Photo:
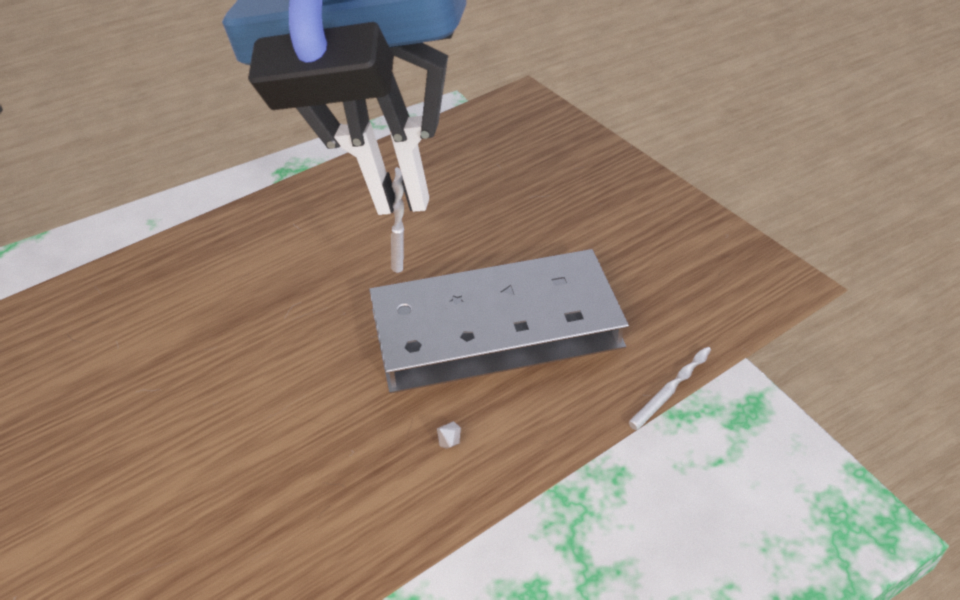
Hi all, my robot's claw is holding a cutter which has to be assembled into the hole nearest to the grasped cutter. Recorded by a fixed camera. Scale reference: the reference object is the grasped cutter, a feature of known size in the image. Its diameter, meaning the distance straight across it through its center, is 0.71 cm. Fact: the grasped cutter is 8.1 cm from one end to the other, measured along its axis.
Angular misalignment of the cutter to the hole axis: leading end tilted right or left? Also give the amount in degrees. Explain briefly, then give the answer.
Leading end at (397, 268)
50 mm back along its center line: (398, 211)
If it were straight, that would be at (389, 206)
The difference has a component of 7.9 px right
At about 1.72 px/mm, that's 7.9 / 1.72 = 4.6 mm
Its upper end leans asin(4.6 / 50) = 5° that way, so its leading end points left
=> Left, 5°

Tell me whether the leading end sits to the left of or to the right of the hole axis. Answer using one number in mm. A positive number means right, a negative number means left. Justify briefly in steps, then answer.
Leading end at (397, 268), hole at (404, 309)
Gap along the axis ≈ 38.8 mm
Pushed straight in, it lands at (402, 312)
Its miss has a component of 1.7 px left
Scale that way ≈ 1.53 px/mm
Offset = 1.7 / 1.53 = 1.1 mm
=> -1.1

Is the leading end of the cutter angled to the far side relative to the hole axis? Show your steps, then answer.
If it were straight, the cutter would be seen about 47° from end-on
It's seen about 42° from end-on
Its upper end leans 47 - 42 = 5° to the near side, so its leading end points to the far side
=> Yes

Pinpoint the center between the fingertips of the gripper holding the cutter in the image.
(403, 206)

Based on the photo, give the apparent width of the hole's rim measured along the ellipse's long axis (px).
13 px

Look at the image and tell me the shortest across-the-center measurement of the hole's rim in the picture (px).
10 px

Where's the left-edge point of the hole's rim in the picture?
(397, 310)

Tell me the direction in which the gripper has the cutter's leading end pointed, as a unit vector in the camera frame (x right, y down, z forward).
[-0.08, 0.64, 0.77]

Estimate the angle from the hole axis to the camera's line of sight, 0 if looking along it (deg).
45°

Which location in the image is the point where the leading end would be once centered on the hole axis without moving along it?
(398, 266)
